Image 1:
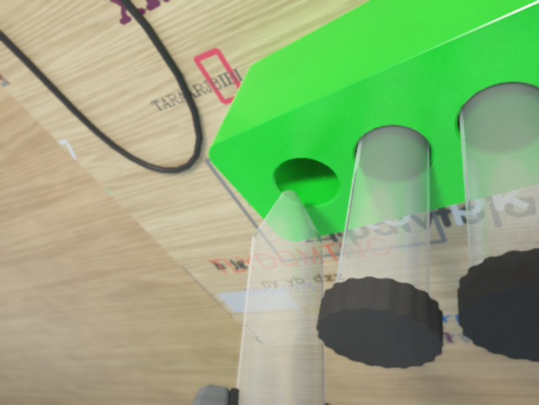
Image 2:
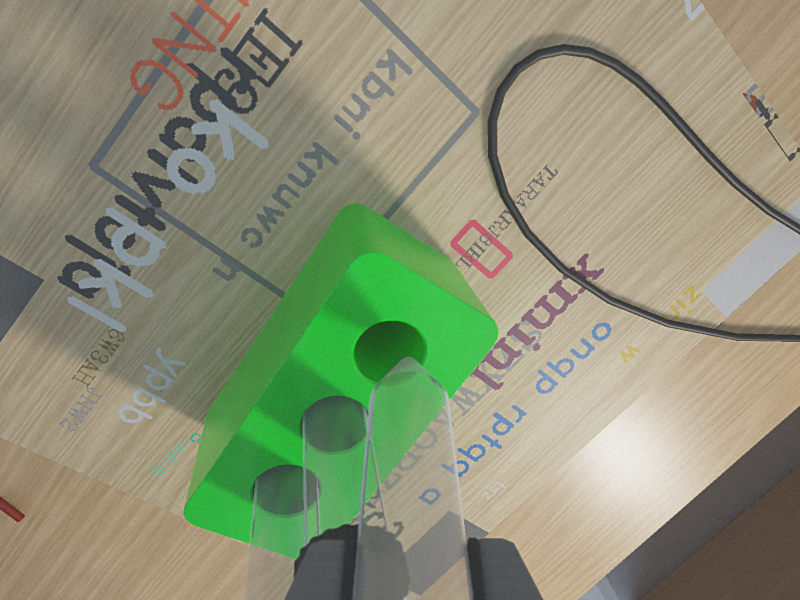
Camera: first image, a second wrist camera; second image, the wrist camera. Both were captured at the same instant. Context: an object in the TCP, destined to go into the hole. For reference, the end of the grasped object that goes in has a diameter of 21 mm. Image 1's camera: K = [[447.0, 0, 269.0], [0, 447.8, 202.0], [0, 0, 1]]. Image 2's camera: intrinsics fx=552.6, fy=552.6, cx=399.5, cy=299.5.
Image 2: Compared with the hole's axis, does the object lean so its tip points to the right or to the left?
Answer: Right
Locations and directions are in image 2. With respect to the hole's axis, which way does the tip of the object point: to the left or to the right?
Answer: Right
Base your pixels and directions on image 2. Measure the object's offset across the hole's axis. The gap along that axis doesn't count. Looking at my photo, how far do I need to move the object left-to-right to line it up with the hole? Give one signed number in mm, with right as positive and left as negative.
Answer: -4.3 mm
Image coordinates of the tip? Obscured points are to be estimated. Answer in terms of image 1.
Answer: (289, 195)
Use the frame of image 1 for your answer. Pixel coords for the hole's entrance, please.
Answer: (306, 184)
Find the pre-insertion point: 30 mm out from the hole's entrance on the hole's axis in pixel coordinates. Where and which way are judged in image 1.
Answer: (288, 255)
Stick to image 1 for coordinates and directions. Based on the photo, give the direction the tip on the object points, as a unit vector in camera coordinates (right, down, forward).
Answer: [0.06, -0.77, 0.64]
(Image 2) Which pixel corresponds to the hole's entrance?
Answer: (389, 353)
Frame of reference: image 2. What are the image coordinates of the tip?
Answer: (408, 364)
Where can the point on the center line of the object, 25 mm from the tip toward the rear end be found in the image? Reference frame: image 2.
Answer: (409, 419)
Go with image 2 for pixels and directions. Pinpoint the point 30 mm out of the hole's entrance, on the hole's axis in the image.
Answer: (407, 413)
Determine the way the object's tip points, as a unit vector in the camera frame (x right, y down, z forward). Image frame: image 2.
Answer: [0.00, -0.45, 0.89]
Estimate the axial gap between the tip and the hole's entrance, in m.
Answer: 0.0076 m
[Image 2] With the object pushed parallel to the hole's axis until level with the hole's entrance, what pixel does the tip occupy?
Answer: (403, 351)
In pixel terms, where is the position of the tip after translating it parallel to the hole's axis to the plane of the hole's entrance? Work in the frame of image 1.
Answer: (294, 179)
